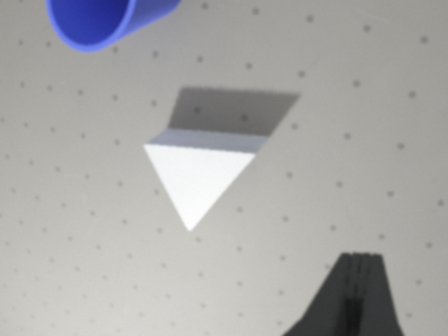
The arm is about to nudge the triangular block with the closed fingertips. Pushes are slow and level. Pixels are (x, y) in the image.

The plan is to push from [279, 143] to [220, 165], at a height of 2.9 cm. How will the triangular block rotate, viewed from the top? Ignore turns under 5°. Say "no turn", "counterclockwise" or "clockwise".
no turn
